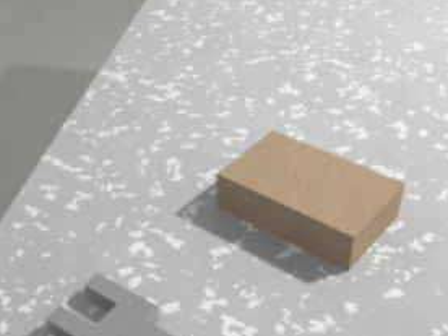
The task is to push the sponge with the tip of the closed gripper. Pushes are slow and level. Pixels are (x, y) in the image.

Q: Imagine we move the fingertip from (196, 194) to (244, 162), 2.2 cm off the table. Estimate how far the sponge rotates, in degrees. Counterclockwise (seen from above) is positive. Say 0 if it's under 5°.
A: -24

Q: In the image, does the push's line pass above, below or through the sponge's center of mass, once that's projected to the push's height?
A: Above it

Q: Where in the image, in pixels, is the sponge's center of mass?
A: (307, 195)
